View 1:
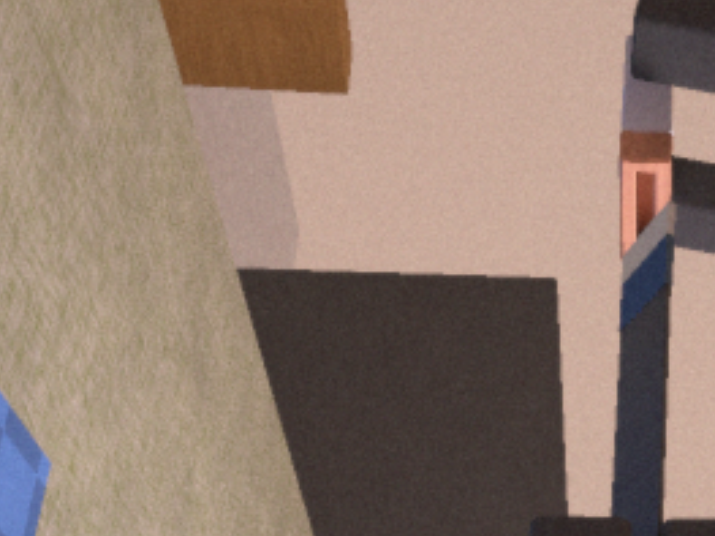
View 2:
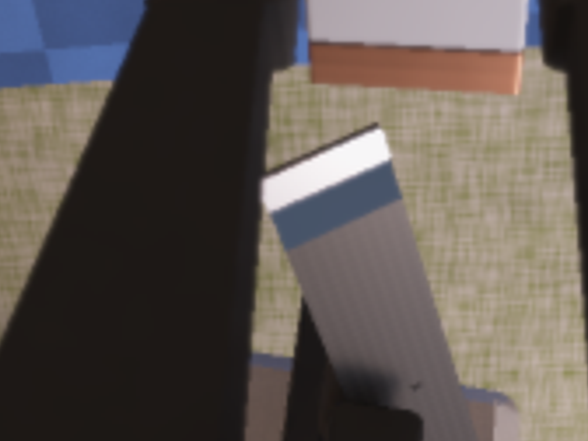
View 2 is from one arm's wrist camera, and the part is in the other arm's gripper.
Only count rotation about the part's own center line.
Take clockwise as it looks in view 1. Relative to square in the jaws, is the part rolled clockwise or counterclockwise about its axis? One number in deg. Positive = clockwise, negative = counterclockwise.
25.3
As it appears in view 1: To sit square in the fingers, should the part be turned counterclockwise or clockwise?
counterclockwise
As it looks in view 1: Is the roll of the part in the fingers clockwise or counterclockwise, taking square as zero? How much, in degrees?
25.3° clockwise
